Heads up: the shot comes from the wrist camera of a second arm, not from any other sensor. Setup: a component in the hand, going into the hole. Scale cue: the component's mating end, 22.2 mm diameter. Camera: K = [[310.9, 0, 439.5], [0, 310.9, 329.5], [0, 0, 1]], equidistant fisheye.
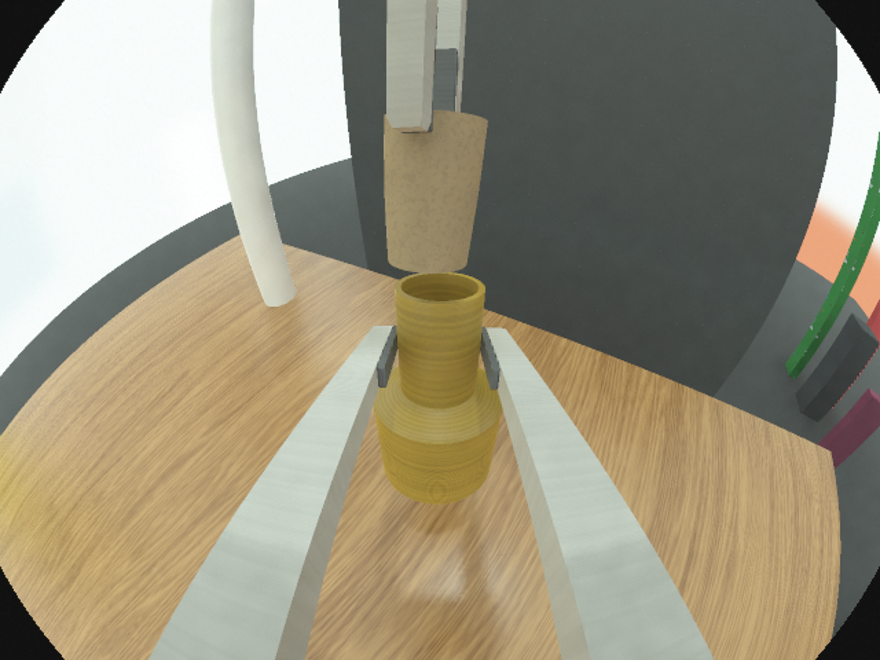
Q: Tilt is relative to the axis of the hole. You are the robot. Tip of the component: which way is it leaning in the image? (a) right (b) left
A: b

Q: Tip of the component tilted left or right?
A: Left

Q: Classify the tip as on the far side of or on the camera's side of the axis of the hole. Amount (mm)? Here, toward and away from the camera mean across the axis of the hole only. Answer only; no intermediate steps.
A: 10 mm to the camera's side

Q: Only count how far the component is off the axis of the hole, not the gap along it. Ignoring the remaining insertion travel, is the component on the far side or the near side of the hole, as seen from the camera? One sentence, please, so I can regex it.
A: It is on the near side.

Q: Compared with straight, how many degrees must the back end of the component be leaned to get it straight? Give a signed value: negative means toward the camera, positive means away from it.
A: +2.2°

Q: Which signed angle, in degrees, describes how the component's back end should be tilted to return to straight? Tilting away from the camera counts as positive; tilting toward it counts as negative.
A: +2.2°
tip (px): (427, 259)
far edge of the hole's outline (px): (439, 273)
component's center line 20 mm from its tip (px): (432, 180)
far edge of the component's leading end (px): (428, 249)
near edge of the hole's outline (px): (440, 301)
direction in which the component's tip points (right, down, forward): [-0.06, 0.86, 0.51]
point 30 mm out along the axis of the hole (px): (441, 182)
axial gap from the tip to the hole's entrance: 11 mm
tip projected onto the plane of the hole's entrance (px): (427, 298)
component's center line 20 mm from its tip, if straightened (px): (428, 180)
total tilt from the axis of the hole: 3.5°
